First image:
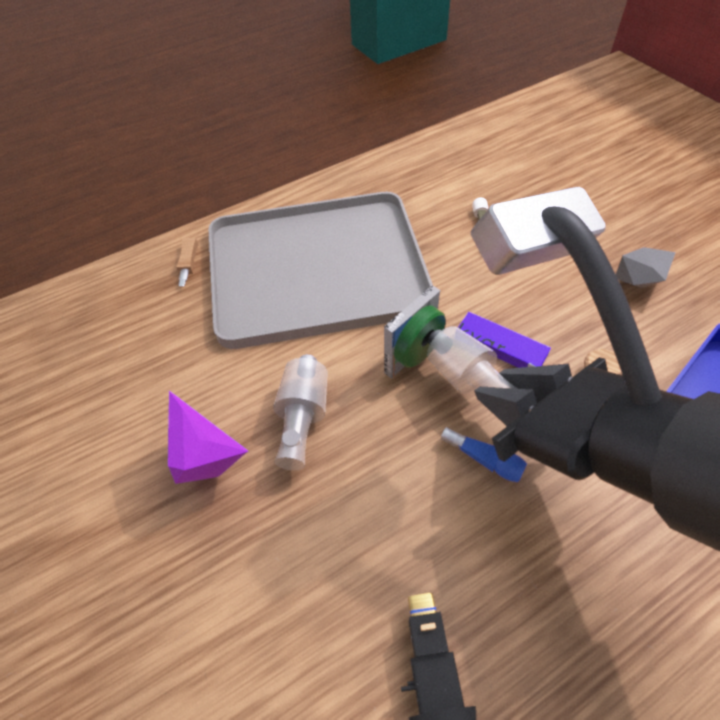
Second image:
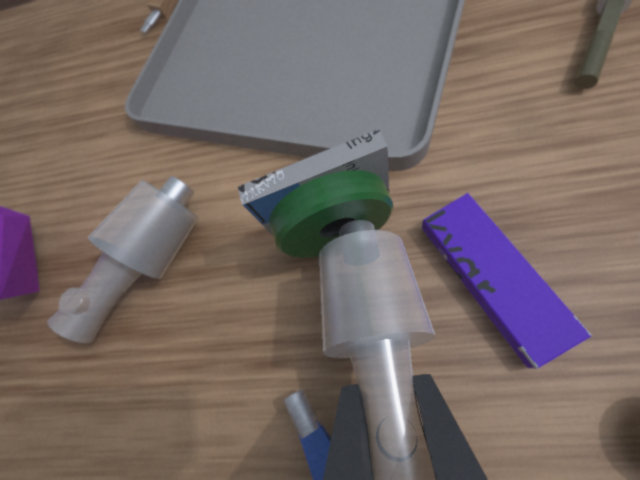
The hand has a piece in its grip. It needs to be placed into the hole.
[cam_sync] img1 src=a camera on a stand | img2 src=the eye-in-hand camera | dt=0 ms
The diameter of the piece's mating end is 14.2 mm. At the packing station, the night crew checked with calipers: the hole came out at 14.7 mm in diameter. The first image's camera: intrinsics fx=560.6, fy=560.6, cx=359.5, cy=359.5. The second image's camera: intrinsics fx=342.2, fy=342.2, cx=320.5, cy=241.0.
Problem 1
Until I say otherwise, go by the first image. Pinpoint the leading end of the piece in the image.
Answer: [434, 337]
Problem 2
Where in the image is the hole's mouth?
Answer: [427, 337]
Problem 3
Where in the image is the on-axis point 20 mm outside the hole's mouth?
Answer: [448, 352]
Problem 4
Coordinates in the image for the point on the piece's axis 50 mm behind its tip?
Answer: [480, 374]
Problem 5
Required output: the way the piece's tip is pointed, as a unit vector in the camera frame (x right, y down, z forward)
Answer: [-0.59, -0.57, 0.58]
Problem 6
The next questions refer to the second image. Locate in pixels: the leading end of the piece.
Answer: [356, 228]
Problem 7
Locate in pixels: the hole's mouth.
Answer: [338, 227]
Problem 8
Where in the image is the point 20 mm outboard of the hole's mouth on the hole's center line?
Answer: [355, 273]
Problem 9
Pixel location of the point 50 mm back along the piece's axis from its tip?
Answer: [380, 355]
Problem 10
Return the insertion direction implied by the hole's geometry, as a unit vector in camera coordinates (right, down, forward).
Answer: [-0.31, -0.87, 0.37]
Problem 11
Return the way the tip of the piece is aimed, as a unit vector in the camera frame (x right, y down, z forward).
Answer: [-0.12, -0.88, 0.46]
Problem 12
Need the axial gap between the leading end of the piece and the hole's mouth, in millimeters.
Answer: 2 mm
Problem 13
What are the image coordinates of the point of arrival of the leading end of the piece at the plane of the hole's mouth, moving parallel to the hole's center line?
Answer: [355, 225]
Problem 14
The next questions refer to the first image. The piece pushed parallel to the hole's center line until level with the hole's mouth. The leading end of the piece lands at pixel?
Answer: [433, 336]
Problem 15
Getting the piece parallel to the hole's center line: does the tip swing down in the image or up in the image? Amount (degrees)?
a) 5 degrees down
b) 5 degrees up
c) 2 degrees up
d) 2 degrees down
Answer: a
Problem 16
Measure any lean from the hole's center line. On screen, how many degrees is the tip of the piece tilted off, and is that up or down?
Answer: 5°, up
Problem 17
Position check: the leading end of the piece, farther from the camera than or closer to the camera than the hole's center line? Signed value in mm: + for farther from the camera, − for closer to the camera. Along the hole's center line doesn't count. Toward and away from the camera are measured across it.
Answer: +7
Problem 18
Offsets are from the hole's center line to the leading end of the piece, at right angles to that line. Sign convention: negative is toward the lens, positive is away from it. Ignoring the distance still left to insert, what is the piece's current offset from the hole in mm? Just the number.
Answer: 7
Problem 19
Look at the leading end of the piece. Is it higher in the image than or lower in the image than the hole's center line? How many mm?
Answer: higher, 3 mm
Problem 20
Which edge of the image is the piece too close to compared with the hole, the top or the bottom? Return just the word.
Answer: top
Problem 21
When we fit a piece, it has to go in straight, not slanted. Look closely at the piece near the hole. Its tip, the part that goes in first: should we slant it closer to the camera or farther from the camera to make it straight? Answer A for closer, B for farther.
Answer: A
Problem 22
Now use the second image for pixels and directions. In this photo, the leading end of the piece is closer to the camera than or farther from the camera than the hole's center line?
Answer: farther
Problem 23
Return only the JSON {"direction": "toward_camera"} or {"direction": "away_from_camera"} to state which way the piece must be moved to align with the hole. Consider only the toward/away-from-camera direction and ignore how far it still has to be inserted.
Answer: {"direction": "toward_camera"}
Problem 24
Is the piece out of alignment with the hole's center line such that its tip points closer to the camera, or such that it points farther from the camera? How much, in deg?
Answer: farther, 7 degrees
